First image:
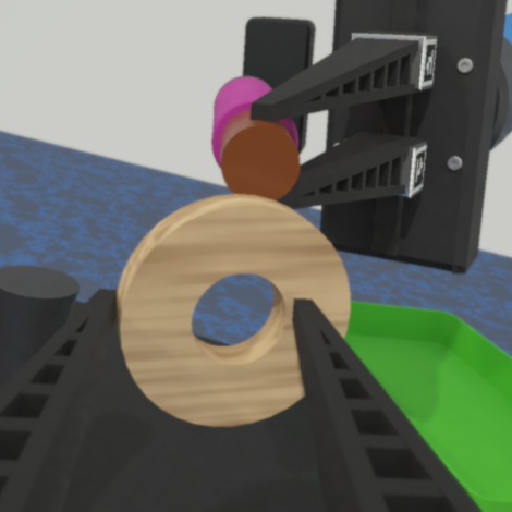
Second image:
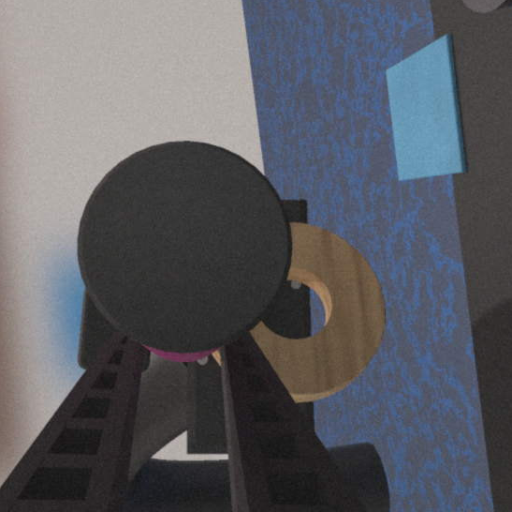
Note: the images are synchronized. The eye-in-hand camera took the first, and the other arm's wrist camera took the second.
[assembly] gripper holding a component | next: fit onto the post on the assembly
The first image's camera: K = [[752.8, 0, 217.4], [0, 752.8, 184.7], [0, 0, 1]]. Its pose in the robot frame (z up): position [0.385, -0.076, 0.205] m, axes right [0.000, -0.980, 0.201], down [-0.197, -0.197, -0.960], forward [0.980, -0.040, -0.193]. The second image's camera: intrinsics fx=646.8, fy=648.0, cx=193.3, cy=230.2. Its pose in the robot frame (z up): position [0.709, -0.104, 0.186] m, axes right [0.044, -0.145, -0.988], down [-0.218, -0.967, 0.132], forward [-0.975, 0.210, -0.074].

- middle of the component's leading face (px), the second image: (293, 302)
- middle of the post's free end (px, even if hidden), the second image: (183, 319)
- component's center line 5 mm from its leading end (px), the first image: (235, 312)
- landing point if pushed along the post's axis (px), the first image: (228, 291)
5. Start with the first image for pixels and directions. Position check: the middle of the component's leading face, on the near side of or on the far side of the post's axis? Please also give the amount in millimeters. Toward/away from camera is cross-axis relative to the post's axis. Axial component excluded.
far side, 28.1 mm
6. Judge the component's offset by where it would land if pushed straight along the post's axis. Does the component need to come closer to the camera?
Yes.
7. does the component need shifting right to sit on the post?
yes
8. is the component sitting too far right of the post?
no
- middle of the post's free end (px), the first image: (260, 164)
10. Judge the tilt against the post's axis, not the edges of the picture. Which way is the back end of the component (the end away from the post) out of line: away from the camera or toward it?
Away from the camera
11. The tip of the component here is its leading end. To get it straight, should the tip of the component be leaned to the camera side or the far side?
Lean it 4° to the far side.
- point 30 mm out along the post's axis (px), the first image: (269, 197)
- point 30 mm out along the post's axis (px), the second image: (182, 327)
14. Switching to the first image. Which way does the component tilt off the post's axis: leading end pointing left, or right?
left
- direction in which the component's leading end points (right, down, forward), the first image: [-0.25, -0.25, 0.94]
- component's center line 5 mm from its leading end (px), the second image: (290, 309)
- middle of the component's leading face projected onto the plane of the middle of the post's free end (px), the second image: (298, 299)
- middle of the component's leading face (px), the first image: (228, 303)
